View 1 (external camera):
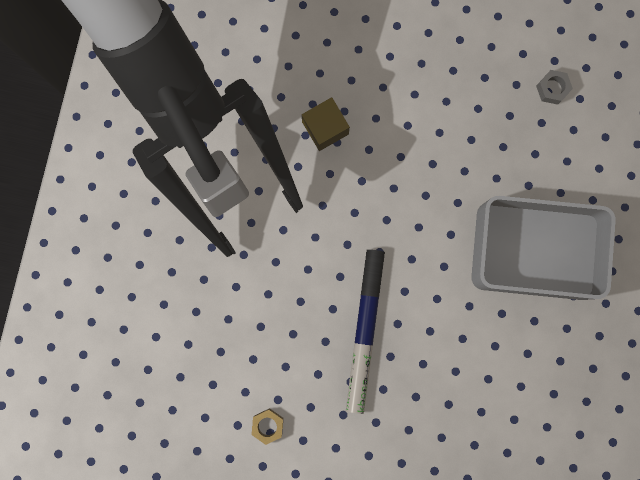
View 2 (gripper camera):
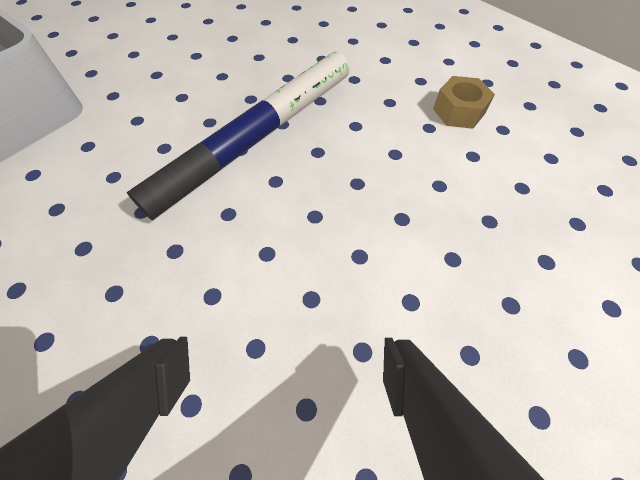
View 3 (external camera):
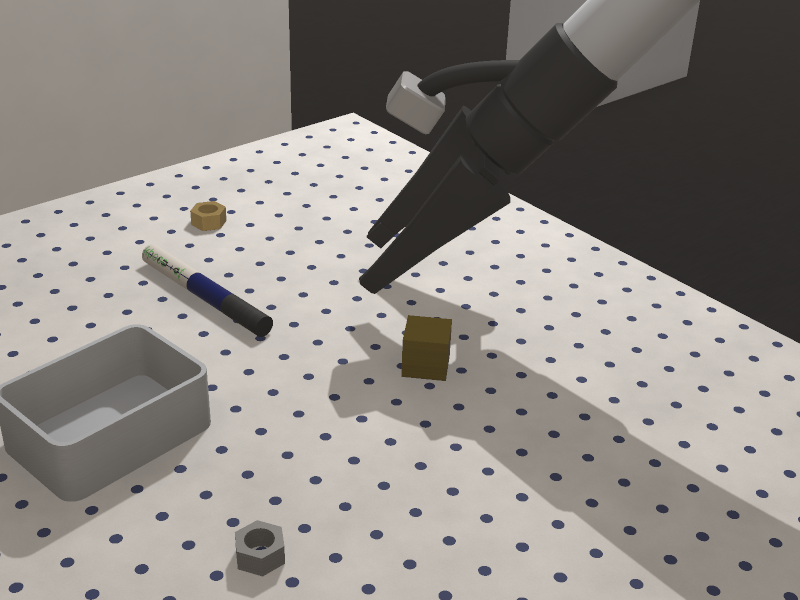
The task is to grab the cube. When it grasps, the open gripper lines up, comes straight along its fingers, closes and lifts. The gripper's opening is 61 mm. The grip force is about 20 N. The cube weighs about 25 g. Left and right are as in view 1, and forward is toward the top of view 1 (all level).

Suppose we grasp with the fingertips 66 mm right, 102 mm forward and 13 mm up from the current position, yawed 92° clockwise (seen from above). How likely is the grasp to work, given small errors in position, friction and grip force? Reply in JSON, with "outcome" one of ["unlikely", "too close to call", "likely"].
{"outcome": "unlikely"}
